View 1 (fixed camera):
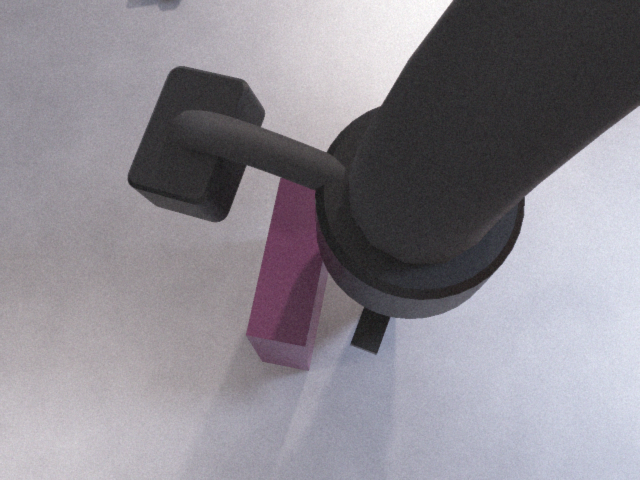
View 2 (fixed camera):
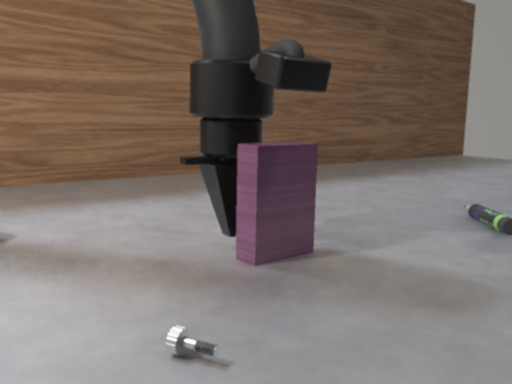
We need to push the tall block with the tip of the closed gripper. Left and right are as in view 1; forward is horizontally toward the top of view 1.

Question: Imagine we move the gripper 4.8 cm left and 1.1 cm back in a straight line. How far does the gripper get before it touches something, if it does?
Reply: About 0.9 cm
